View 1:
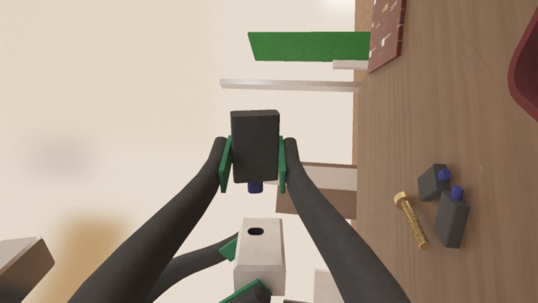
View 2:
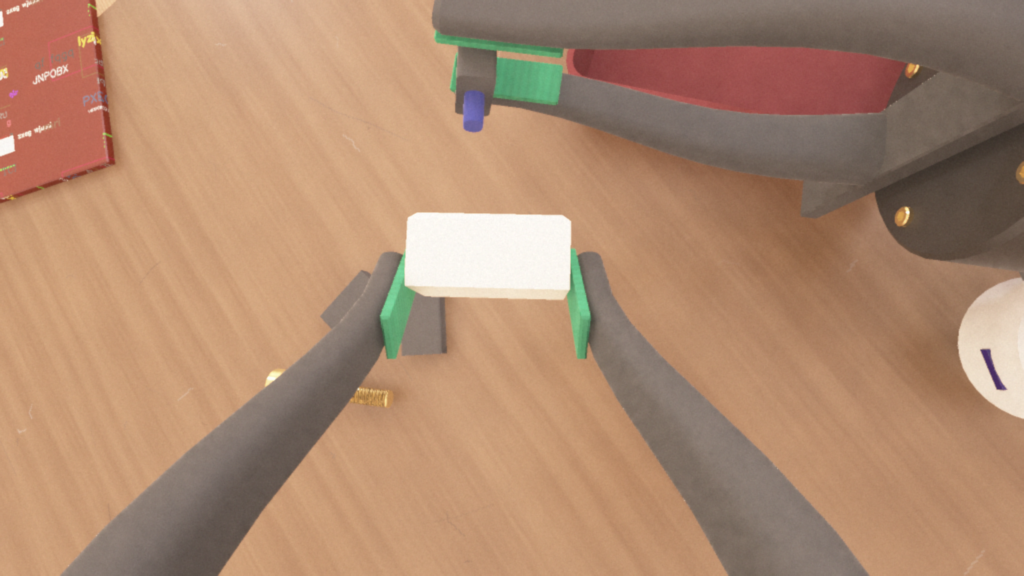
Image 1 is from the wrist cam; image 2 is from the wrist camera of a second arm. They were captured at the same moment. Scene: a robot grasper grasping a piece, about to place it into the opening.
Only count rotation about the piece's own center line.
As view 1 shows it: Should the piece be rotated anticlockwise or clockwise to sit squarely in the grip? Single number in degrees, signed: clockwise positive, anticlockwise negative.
10
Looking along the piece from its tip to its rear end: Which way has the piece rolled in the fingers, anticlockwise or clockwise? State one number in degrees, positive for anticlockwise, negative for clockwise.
-10
